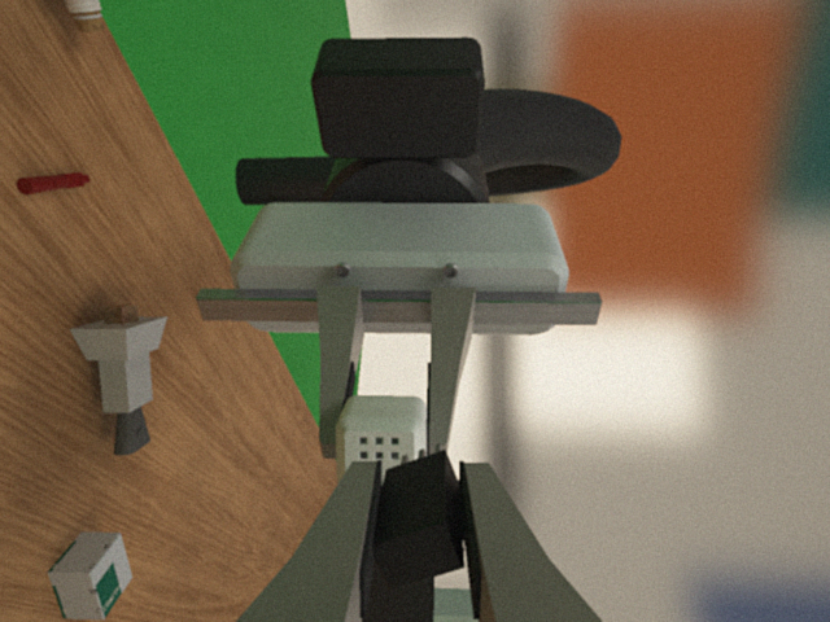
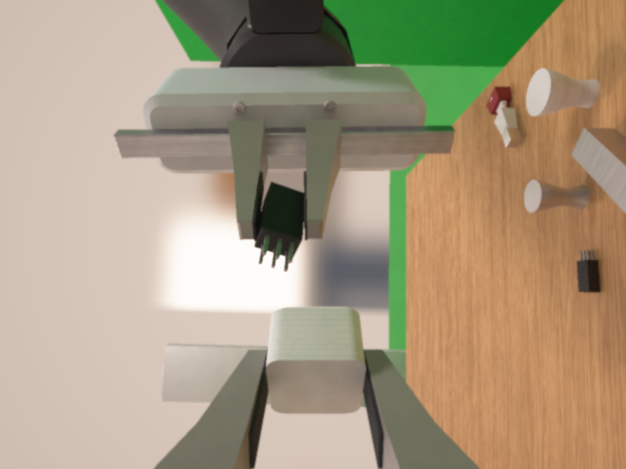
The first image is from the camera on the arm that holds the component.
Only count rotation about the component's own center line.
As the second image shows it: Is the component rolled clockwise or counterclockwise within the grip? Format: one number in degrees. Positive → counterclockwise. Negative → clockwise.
-22
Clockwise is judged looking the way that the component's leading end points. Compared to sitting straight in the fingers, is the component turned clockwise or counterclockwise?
Counterclockwise
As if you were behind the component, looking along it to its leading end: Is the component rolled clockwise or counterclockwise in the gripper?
Counterclockwise
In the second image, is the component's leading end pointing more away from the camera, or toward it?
Toward
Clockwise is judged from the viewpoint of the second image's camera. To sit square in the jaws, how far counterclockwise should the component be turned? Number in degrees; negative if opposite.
22
